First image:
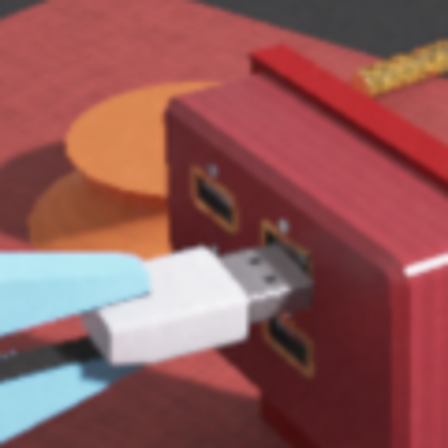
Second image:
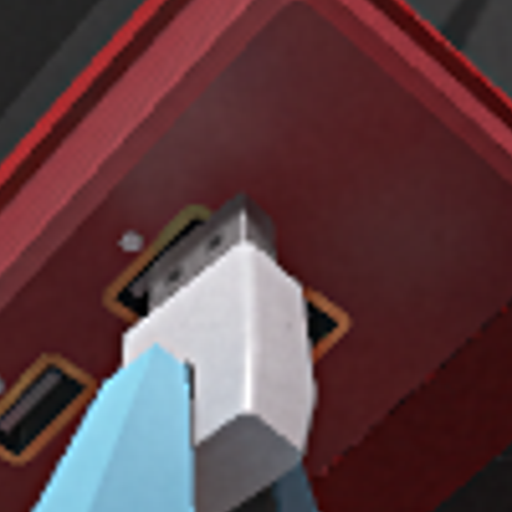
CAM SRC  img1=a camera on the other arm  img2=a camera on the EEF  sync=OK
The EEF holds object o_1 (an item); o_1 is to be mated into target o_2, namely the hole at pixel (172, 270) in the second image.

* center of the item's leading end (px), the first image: (295,274)
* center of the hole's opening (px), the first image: (285,255)
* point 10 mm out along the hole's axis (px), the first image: (230,273)
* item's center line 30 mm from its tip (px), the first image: (115,320)
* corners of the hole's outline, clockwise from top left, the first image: (264,225), (306,258), (307,286), (265,253)
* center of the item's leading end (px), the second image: (211,241)
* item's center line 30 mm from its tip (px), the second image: (213,449)
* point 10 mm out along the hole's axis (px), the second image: (176,325)
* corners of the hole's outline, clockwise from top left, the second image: (195,214), (232,242), (150,324), (113,298)
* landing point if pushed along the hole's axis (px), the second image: (210,233)
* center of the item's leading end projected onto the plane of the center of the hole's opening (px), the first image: (304,271)
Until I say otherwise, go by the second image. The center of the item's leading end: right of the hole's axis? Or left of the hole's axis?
right
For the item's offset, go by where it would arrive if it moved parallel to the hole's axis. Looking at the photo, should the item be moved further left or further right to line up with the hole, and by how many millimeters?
Further left, 4.1 mm
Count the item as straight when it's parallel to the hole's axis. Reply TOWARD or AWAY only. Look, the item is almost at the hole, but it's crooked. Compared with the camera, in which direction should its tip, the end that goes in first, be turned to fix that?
AWAY
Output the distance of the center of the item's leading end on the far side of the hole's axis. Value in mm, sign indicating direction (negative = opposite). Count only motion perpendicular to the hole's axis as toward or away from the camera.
-3.7
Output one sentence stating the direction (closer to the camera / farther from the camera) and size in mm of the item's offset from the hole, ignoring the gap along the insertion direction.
The item is 3.7 mm closer to the camera.
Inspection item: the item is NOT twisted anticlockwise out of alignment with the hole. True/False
True
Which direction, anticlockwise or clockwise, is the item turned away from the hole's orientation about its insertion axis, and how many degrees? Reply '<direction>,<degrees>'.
clockwise,4
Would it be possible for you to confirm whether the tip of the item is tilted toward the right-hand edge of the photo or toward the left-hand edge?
It is tilted toward the right-hand edge.
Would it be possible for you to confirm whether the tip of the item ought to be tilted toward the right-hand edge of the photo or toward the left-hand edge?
It ought to be tilted toward the left-hand edge.
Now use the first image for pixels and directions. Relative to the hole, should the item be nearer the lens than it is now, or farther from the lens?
Farther
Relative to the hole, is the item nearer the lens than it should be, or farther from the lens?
Nearer
